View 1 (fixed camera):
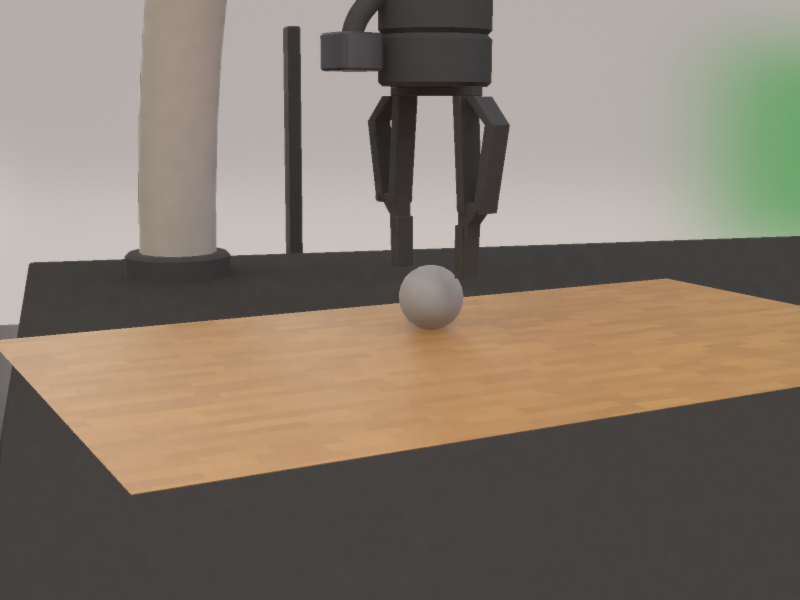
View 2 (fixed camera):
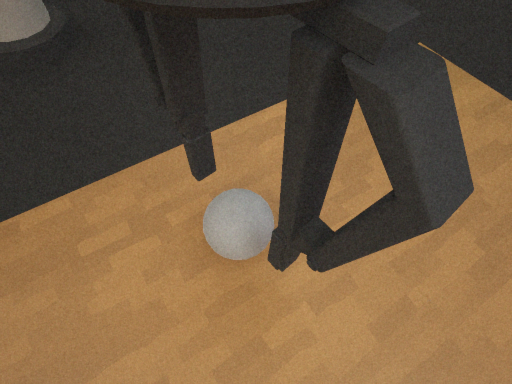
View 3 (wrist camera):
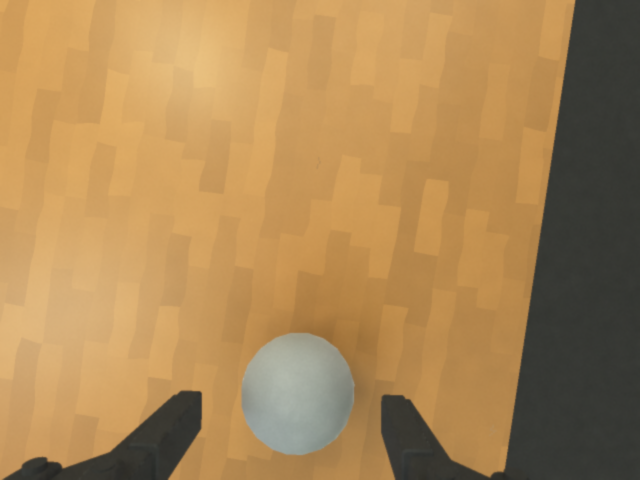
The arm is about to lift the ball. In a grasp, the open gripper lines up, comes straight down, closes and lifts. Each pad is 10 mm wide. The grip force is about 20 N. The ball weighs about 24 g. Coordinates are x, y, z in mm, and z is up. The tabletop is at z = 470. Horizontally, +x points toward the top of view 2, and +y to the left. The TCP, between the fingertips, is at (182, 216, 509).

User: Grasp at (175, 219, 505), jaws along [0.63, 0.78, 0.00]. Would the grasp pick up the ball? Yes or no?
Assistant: No
